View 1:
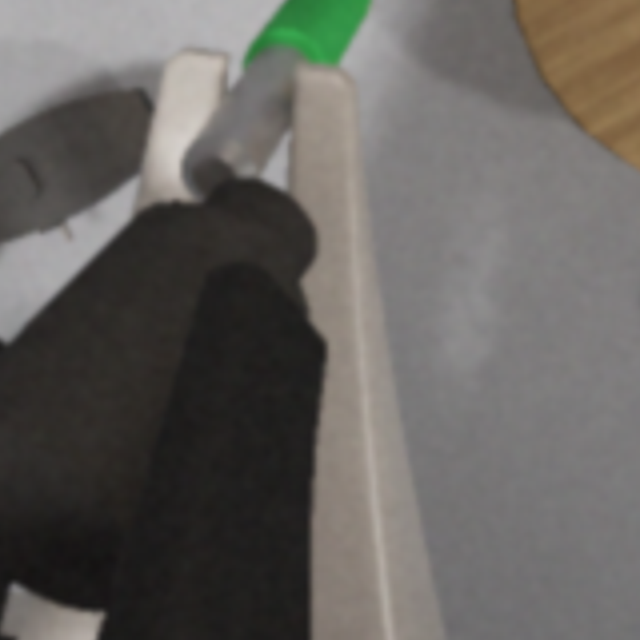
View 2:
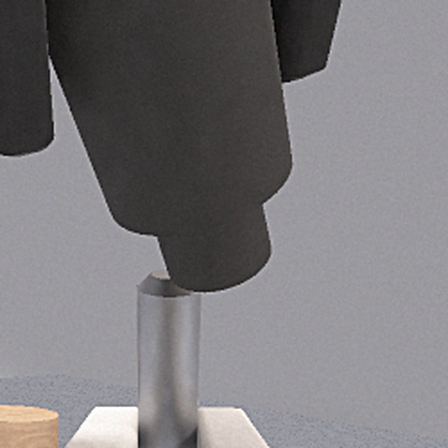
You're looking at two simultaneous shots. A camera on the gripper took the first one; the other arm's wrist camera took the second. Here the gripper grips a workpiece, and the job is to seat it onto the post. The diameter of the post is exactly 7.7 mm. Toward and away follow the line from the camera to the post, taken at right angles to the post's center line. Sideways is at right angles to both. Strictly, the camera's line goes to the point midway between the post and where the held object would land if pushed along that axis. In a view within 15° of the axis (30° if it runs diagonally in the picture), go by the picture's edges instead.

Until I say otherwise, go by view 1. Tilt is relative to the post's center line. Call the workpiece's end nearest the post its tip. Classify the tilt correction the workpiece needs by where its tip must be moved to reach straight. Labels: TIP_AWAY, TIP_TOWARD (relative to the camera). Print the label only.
TIP_AWAY
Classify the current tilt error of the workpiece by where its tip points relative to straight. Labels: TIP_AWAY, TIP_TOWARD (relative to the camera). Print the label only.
TIP_TOWARD
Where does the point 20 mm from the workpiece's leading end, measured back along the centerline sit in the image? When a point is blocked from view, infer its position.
(159, 353)
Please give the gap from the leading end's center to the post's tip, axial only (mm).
2.3
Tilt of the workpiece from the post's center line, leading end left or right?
Right
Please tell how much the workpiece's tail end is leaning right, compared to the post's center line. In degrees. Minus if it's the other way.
-7
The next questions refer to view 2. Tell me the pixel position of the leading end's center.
(219, 261)
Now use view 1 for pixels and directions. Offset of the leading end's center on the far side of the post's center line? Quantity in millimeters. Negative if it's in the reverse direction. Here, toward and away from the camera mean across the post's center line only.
+0.5
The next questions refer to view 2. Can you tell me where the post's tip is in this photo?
(169, 273)
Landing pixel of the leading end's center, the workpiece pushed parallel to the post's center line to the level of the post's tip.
(218, 281)
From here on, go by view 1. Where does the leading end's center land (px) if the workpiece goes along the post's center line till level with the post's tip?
(269, 216)
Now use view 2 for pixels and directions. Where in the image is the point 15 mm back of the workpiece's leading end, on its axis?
(186, 136)
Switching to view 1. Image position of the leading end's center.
(264, 225)
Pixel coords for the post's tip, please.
(213, 177)
